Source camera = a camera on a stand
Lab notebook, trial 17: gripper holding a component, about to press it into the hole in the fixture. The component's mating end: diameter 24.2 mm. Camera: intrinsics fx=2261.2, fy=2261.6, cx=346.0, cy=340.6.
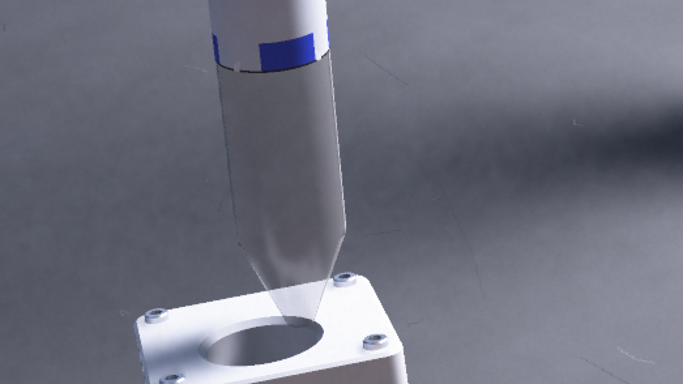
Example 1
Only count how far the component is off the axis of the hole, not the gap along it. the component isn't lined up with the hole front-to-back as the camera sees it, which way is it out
back, away from the camera
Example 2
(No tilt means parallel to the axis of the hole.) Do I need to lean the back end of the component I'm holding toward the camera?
No.
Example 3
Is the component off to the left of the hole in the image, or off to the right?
It's off to the right.
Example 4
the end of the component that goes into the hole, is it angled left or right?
left
